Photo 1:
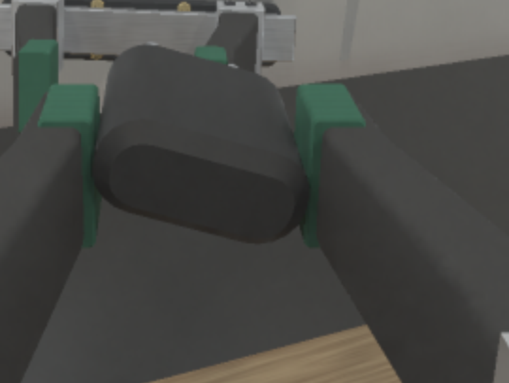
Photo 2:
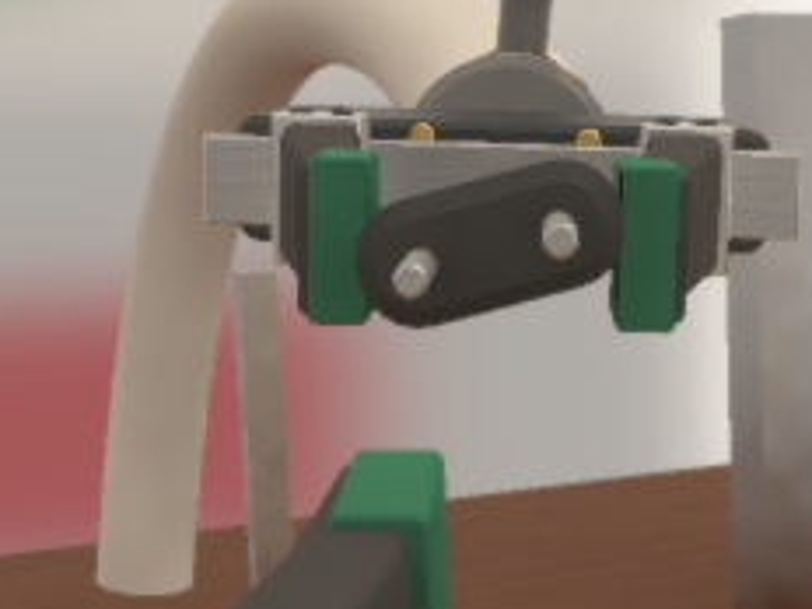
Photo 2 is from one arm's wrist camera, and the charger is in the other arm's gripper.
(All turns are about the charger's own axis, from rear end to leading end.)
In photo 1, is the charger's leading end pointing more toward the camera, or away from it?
away
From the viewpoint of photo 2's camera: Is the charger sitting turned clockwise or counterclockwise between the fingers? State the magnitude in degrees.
17° counterclockwise
